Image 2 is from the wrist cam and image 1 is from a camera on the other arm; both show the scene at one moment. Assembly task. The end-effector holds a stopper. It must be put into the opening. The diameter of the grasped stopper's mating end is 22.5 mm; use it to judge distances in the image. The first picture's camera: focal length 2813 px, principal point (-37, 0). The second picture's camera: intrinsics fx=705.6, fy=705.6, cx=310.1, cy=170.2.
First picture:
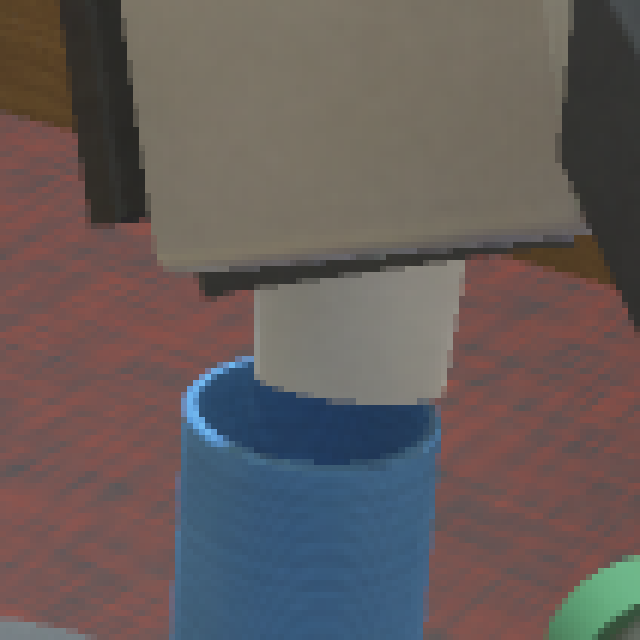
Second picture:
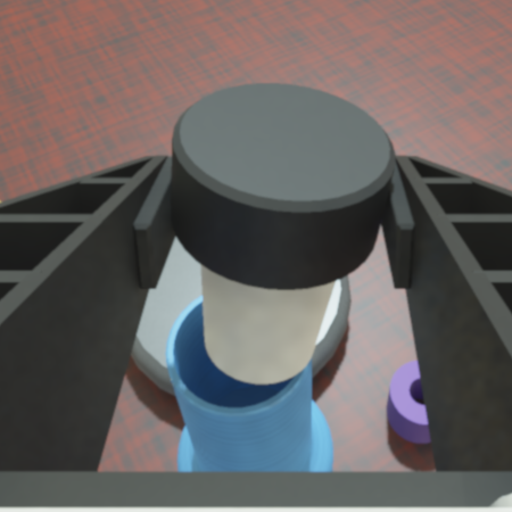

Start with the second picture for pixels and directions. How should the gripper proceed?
Swing the stopper's top 9.3° left and 10.7° toward the camera, pivoting on its leading end. Move the stopper 3.8 mm left and 0.8 mm away from the camera. Then guide it straight in.
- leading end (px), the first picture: (348, 382)
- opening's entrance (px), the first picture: (312, 409)
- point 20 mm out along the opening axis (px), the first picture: (325, 227)
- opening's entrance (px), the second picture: (239, 344)
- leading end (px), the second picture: (260, 338)
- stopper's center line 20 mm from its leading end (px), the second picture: (270, 254)
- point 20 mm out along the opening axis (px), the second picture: (229, 282)
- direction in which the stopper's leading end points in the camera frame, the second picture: [-0.13, 0.80, 0.58]
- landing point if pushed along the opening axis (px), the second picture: (260, 345)
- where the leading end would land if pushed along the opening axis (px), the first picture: (346, 404)
